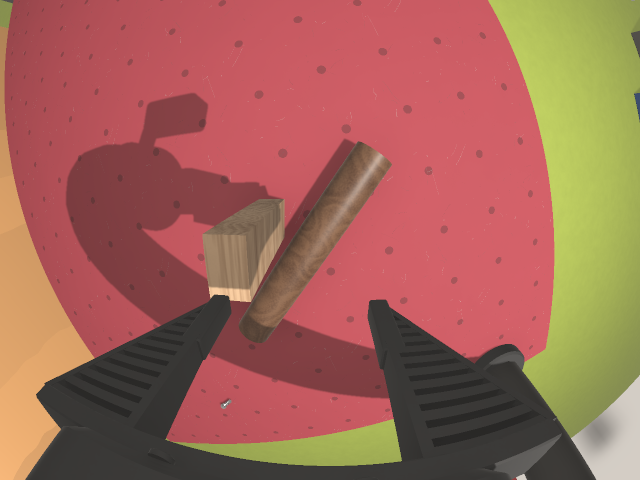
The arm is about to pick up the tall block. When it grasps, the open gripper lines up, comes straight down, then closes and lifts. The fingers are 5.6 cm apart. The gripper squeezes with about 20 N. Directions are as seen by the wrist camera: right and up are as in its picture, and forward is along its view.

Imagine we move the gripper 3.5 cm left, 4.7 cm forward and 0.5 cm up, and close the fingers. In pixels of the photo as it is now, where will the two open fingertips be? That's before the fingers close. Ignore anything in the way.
(202, 276) and (291, 280)

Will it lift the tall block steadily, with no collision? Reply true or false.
true

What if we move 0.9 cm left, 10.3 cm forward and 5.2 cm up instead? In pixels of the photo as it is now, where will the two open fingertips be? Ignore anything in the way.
(261, 208) and (332, 209)

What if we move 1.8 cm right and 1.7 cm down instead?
(273, 346) and (406, 346)

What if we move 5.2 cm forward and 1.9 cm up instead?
(258, 252) and (352, 254)

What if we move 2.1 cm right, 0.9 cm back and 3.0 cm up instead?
(276, 230) and (428, 232)
